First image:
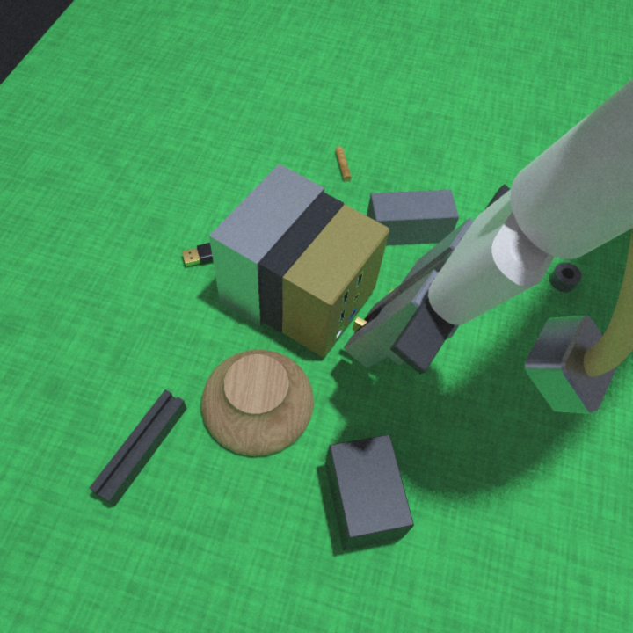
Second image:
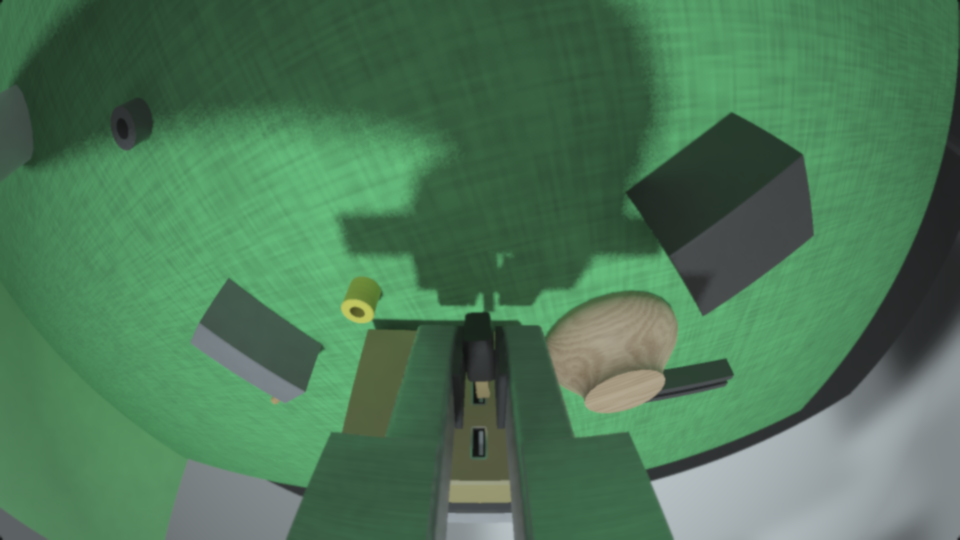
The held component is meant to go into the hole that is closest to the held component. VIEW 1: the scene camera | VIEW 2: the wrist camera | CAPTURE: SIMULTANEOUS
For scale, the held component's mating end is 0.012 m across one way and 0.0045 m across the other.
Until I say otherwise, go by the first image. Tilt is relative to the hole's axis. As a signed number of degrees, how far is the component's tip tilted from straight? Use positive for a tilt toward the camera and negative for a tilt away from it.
+5°
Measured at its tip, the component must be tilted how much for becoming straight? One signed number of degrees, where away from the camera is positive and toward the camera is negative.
+5°
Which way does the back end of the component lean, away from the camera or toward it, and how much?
Away from the camera, 5 degrees.
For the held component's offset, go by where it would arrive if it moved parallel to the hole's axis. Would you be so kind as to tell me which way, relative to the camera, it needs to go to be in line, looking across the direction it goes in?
Away from the camera
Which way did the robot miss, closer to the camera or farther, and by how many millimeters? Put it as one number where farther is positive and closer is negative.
-4 mm
